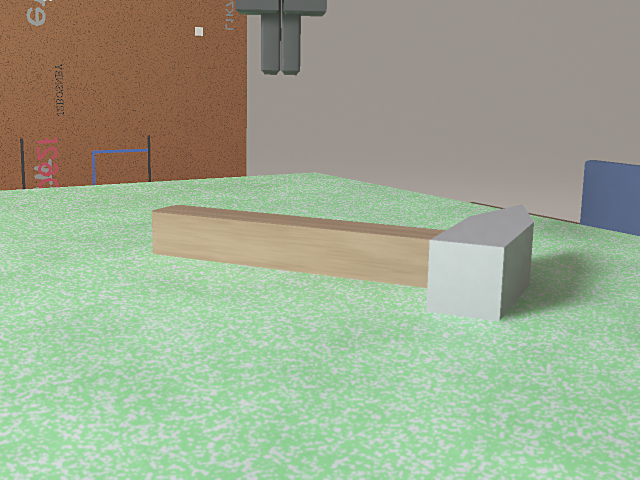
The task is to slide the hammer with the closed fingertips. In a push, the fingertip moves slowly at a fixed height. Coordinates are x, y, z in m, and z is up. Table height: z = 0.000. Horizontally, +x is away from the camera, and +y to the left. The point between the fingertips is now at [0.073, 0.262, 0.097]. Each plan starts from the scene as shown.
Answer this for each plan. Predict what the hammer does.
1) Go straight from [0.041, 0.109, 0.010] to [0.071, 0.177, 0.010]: It slides along with almost no turn.
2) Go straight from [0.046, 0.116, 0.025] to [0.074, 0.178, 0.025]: It slides along with almost no turn.
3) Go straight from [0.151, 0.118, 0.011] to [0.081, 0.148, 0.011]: It slides, and turns counterclockwise by about 10° (seen from above).
